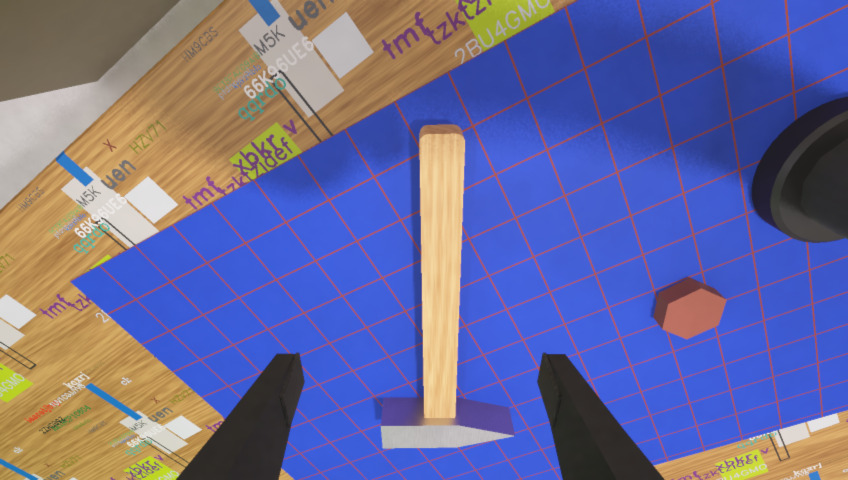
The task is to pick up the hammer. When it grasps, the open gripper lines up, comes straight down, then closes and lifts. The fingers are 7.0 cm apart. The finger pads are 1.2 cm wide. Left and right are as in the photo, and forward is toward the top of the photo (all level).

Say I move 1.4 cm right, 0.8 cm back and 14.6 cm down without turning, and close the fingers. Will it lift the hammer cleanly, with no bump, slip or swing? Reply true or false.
false

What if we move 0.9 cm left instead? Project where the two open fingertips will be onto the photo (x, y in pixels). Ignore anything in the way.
(272, 367) and (510, 367)

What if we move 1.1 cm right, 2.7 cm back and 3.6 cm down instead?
(363, 347) and (536, 347)

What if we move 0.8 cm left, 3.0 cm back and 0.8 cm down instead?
(295, 413) and (498, 413)
